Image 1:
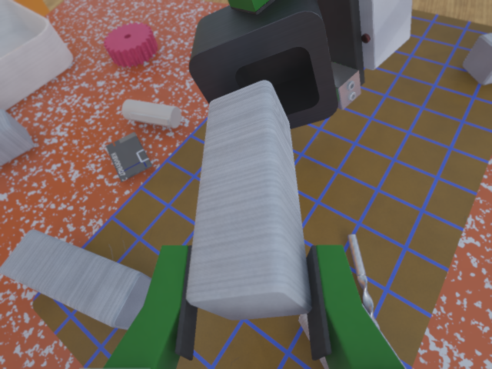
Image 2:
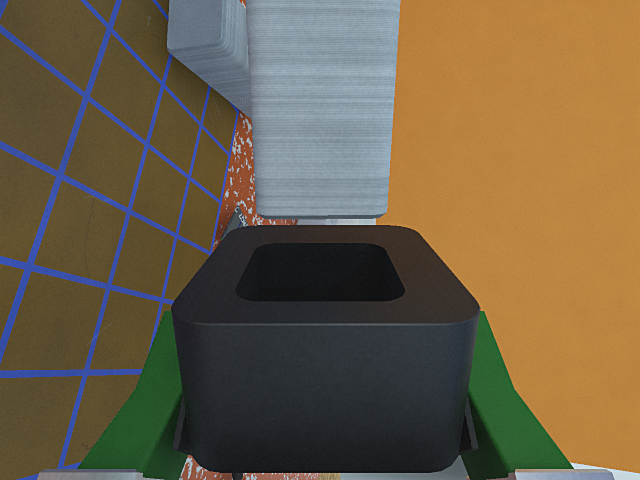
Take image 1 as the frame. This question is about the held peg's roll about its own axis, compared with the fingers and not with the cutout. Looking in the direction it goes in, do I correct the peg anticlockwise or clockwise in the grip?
clockwise
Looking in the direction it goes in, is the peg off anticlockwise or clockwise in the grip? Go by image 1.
anticlockwise
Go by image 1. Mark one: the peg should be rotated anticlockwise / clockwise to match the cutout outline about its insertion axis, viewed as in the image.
clockwise
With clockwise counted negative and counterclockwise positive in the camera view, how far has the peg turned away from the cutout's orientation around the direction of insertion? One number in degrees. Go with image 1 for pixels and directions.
+3°
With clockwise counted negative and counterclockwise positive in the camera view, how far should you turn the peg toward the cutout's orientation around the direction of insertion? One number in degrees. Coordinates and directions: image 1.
-3°
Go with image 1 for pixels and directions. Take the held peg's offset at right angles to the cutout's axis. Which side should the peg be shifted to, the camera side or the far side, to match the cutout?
The camera side, 4.1 mm.
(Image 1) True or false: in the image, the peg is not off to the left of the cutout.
False
